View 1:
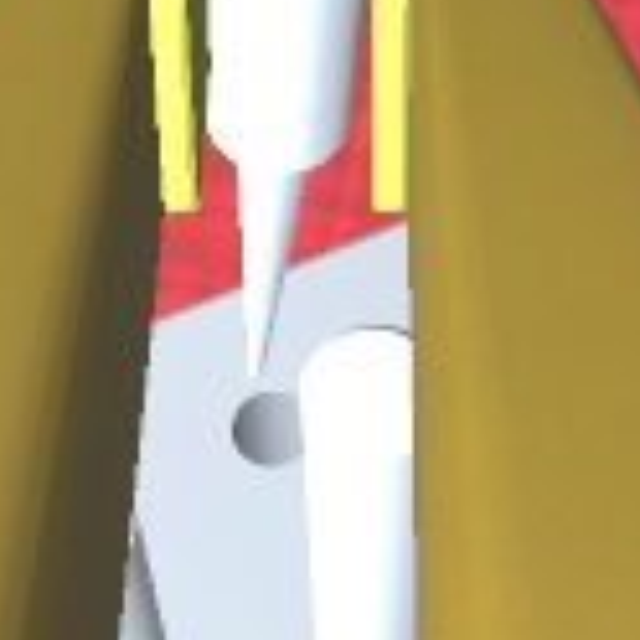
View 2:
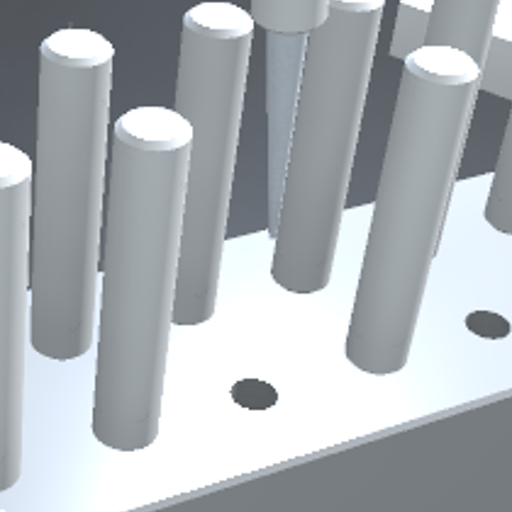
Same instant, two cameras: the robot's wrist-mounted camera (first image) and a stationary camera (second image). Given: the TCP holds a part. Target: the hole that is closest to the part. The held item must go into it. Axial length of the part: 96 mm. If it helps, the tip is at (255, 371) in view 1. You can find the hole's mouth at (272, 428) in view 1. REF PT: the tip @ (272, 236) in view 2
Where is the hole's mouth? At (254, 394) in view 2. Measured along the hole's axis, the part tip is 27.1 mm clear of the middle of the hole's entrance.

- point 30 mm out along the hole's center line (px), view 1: (260, 286)
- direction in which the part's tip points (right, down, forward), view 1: [-0.08, 0.62, 0.78]
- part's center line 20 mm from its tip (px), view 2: (280, 130)
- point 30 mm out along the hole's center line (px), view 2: (278, 246)
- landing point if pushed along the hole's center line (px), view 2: (251, 368)
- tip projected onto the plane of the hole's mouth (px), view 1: (267, 492)

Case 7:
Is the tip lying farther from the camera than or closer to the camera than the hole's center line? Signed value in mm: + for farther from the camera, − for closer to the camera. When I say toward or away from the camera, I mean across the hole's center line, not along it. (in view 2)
6.5

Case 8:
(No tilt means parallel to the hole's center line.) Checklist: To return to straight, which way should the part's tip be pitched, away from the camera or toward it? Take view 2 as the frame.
The tip should be pitched 4° toward the camera.

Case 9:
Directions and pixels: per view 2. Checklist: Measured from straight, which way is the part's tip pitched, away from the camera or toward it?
The tip is pitched 4° away from the camera.

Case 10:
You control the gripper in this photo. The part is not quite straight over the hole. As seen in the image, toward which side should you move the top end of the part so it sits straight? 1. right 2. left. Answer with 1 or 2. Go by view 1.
2
